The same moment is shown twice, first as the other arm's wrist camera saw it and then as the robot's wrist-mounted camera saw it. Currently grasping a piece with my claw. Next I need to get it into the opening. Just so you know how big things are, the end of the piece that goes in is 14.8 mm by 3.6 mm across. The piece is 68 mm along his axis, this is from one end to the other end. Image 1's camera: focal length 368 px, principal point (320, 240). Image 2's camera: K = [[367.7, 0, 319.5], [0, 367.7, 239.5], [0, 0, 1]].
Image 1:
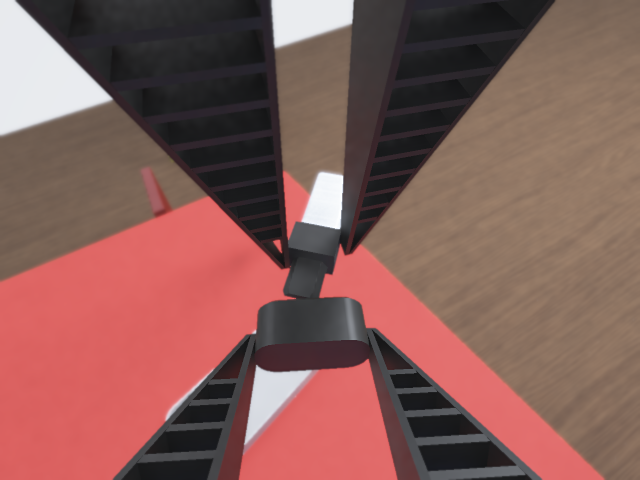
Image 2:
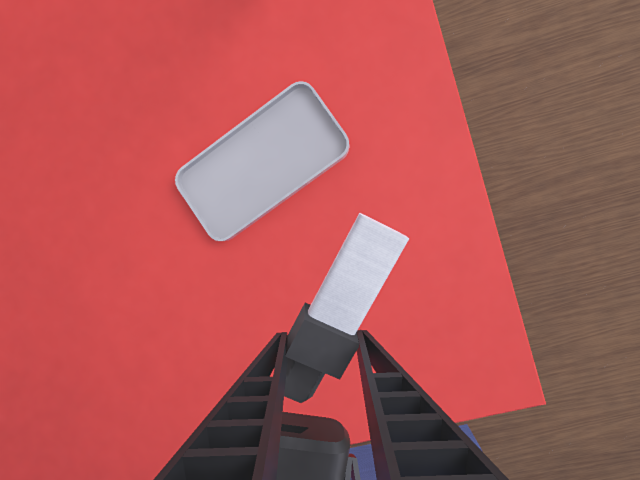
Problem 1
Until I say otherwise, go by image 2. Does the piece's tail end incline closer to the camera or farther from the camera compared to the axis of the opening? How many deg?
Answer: 6° closer
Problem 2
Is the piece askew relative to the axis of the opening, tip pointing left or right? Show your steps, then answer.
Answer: Tip at (290, 396)
50 mm back along its center line: (357, 274)
If it were straight, that would be at (313, 256)
The difference has a component of 45.4 px right
At about 3.03 px/mm, that's 45.4 / 3.03 = 15.0 mm
Its tail end leans asin(15.0 / 50) = 17° that way, so its tip points left
Answer: Left
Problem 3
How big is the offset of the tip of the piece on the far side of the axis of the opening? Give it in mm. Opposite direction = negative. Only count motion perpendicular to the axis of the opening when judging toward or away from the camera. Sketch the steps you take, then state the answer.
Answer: Image 2: tip at (290, 396), opening at (286, 428)
Image 1: tip at (298, 297), opening at (298, 306)
Let g be the gap along the axis, d the offset away from image 2's camera, and s the offset to the right in image 2
s ≈ -0.2 mm
In image 2 it looks 9.9 mm out along the axis: 0.84 g + 0.54 d = 9.9
In image 1 it looks 3.2 mm out along the axis: 0.81 g - 0.58 d + 0.04 s = 3.2
Solving: g = 8.1 mm, d = 5.8 mm
Answer: +5.8
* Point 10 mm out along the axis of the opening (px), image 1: (297, 283)
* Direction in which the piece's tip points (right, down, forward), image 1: [-0.23, 0.76, -0.60]
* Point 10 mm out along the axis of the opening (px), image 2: (290, 400)
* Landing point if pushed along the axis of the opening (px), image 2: (287, 418)
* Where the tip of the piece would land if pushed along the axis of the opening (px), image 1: (299, 315)
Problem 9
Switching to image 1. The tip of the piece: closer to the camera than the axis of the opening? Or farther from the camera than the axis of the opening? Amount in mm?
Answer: 5.7 mm farther
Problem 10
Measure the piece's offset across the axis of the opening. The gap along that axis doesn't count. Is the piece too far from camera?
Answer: Yes
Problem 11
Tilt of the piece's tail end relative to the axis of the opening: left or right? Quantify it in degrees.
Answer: 17° right
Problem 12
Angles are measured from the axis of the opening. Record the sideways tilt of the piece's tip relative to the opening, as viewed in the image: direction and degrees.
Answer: Left, 17°
